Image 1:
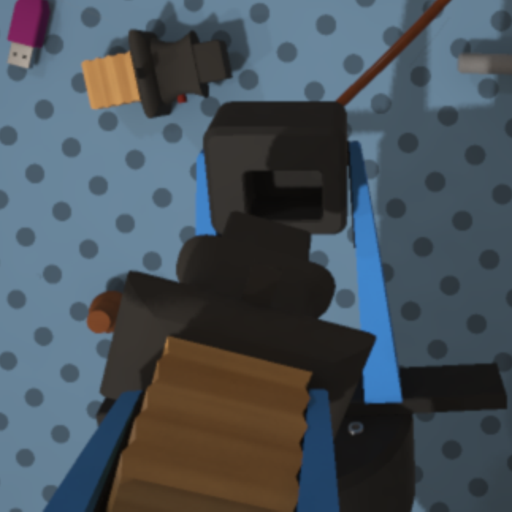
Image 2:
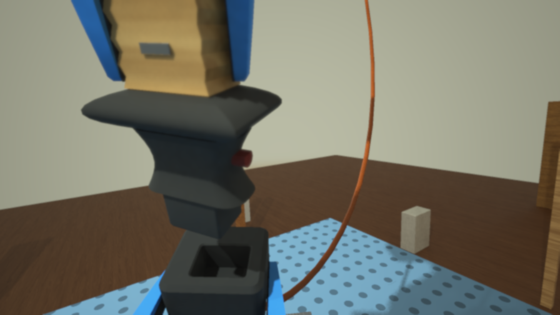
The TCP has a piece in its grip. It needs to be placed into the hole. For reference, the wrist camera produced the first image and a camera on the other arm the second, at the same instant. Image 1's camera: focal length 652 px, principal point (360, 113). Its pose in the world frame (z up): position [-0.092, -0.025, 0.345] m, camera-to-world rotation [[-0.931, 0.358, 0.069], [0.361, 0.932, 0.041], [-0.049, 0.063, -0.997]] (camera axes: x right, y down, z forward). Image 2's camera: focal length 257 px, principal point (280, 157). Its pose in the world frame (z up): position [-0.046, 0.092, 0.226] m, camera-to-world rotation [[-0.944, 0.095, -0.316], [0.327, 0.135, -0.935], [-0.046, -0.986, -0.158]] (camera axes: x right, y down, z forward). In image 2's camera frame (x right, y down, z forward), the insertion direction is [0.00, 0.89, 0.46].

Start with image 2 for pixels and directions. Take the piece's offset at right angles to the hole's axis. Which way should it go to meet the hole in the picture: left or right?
Right
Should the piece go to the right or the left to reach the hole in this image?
The right
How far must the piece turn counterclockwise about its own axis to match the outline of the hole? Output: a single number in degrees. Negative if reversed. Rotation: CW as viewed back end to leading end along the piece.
19
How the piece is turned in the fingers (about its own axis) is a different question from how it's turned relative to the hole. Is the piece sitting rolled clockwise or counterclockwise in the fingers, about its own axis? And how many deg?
19° clockwise
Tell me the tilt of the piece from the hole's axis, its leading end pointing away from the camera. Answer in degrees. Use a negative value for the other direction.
0
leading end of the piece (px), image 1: (264, 244)
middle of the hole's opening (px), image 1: (284, 196)
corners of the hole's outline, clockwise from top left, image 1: (243, 172), (321, 171), (323, 221), (247, 221)
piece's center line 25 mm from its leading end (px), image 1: (248, 311)
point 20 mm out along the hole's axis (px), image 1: (275, 237)
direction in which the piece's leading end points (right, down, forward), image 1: [0.00, -0.37, 0.93]
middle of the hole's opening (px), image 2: (222, 259)
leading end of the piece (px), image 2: (207, 218)
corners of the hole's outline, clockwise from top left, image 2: (201, 243), (251, 245), (245, 276), (188, 275)
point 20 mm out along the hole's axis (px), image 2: (215, 219)
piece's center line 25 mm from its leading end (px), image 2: (196, 154)
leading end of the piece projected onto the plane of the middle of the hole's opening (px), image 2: (214, 261)
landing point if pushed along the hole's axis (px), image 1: (274, 201)
